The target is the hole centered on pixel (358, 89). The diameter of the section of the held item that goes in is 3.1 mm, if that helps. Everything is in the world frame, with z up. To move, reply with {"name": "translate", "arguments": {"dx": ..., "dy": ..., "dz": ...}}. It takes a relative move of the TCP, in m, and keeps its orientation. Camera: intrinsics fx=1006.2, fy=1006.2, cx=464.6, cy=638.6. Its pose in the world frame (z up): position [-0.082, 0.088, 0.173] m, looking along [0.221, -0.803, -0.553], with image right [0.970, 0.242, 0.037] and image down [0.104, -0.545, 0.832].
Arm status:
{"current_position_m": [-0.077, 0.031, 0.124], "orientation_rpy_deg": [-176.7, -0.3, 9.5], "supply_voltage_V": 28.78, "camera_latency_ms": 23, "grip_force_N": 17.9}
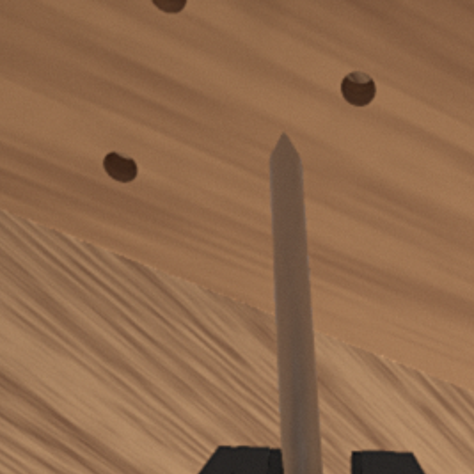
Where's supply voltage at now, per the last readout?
28.78 V
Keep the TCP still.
{"name": "translate", "arguments": {"dx": 0.000, "dy": 0.000, "dz": 0.000}}
